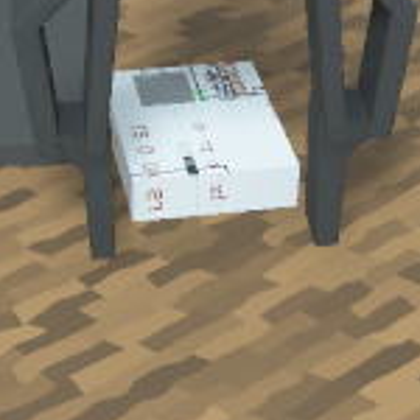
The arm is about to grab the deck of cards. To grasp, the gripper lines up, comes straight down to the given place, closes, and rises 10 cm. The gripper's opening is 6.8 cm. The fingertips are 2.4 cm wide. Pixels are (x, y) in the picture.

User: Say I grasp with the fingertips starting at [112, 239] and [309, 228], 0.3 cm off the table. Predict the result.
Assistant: The fingers miss it, and close on air.
